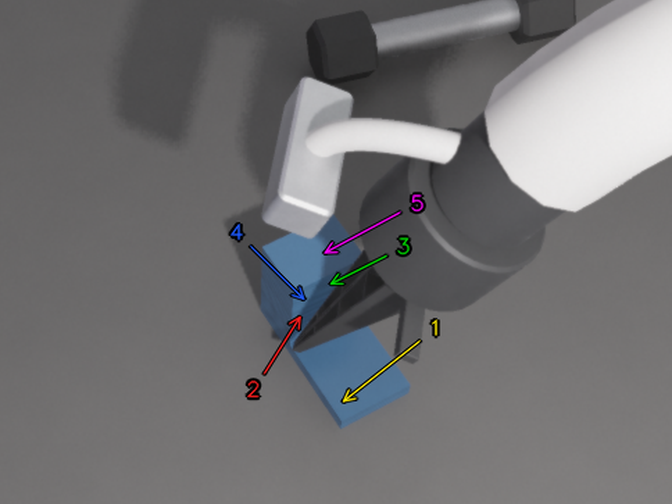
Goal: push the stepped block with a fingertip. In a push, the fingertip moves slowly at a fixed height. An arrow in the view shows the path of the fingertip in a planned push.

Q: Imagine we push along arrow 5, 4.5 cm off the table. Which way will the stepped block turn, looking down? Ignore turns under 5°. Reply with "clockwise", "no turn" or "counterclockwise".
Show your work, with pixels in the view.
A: The push goes from (400, 212) to (325, 252).
In the view, it goes mostly left.
The center of mass is at (318, 301). Projected to the push's height, it's at (319, 284).
The push's line passes above the center of mass.
Pushing left, above the center of mass, turns it counterclockwise.
Answer: counterclockwise
